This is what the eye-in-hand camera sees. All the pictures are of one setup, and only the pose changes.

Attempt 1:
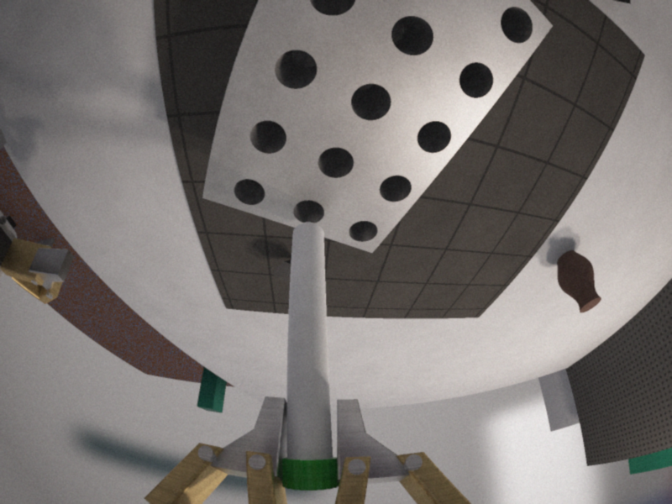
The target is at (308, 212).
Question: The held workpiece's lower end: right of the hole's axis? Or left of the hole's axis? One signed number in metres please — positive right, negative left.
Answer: 0.0007
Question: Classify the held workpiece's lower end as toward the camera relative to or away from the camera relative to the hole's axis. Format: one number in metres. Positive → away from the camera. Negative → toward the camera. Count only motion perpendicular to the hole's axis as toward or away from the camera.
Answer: 0.0033
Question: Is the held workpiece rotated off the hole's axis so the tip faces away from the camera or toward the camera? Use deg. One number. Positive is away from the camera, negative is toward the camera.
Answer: -3
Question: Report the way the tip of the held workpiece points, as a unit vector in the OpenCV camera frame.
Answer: [-0.05, -0.78, 0.63]

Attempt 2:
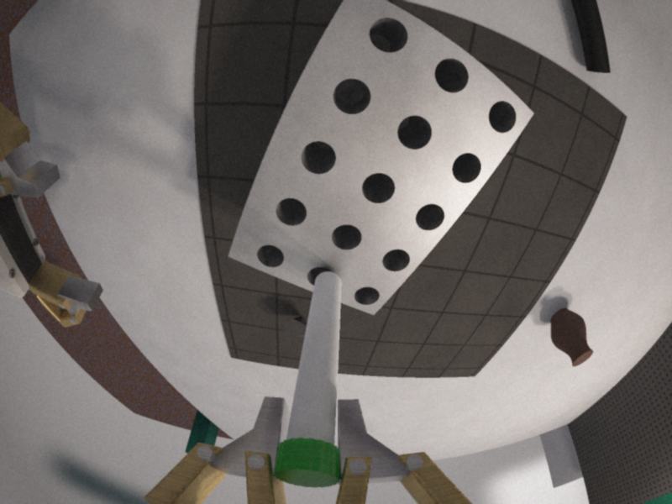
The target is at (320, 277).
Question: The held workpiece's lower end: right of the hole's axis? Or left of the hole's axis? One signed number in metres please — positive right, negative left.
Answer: 0.0043
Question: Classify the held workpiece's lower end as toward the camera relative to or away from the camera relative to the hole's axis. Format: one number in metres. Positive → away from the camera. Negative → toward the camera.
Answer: -0.0007
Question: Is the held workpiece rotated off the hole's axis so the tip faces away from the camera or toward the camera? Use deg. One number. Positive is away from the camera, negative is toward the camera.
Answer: 10
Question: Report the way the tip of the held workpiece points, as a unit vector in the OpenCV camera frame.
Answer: [0.04, -0.43, 0.90]

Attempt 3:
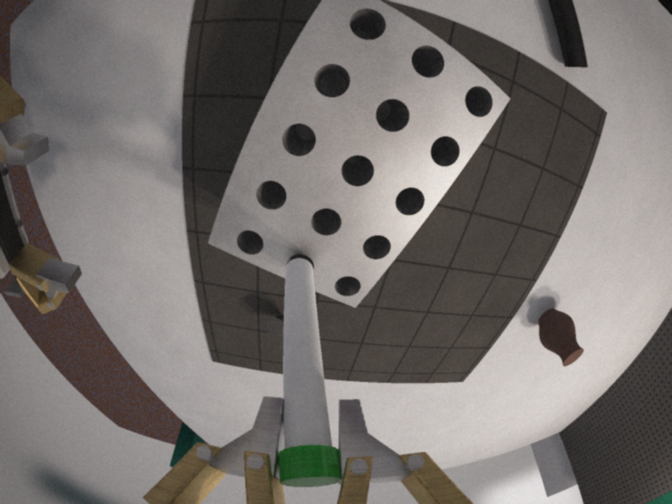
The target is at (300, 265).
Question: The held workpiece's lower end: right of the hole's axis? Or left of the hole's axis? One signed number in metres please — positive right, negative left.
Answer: -0.0004
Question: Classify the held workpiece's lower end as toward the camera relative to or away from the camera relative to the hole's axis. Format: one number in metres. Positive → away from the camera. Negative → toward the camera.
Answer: -0.0020
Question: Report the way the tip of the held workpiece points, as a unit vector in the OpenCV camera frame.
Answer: [-0.12, -0.54, 0.84]

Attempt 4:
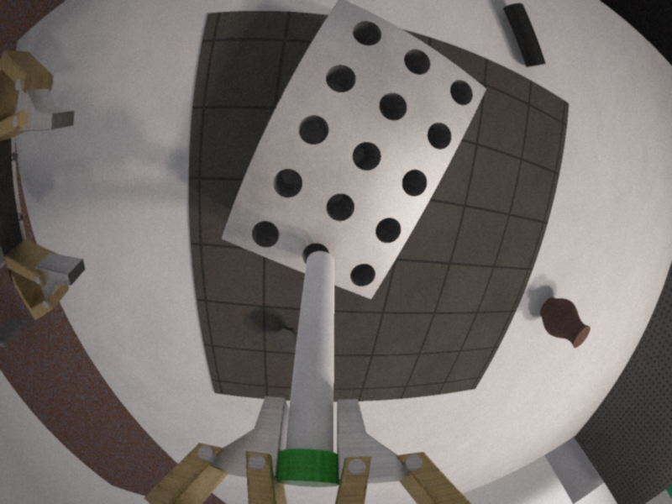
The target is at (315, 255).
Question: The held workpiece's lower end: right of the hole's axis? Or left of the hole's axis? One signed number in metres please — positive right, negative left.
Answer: 0.0022
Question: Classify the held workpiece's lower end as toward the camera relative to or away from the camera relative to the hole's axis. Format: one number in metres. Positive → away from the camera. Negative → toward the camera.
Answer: -0.0012
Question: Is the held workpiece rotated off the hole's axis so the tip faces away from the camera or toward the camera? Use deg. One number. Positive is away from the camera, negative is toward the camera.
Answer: -13
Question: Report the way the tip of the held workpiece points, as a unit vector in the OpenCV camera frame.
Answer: [0.00, -0.59, 0.81]

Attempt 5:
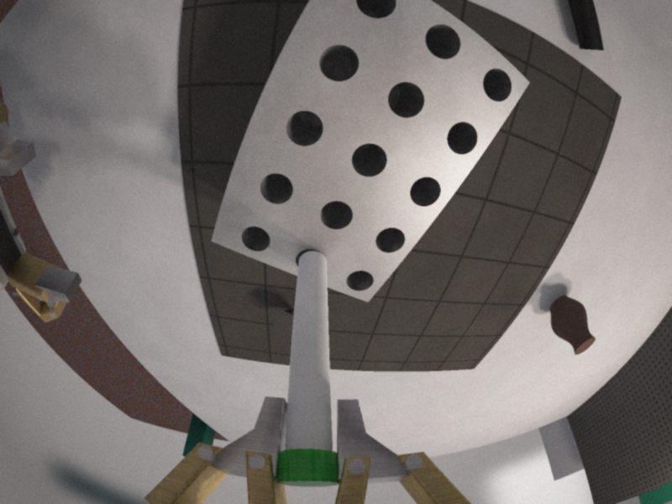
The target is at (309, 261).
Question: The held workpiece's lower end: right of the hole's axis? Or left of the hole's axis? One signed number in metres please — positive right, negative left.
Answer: 0.0015
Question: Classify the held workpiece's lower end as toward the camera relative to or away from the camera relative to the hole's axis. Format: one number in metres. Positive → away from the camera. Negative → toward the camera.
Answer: -0.0007
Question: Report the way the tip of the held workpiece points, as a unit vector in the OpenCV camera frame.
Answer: [-0.04, -0.59, 0.81]

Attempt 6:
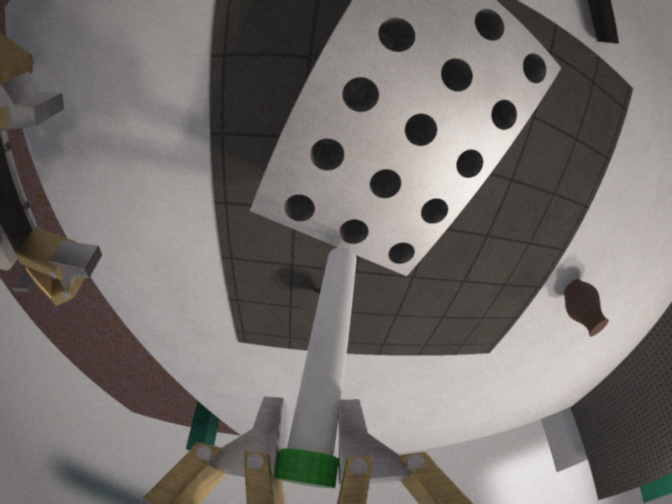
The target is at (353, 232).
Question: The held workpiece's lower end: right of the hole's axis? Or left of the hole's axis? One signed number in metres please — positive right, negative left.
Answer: -0.0064
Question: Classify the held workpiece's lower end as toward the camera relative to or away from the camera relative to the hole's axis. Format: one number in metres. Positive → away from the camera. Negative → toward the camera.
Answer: 0.0094
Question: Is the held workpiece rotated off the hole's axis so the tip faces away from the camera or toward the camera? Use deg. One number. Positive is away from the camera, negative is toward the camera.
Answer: 0
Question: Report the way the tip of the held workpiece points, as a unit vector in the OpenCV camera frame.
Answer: [0.12, -0.61, 0.78]
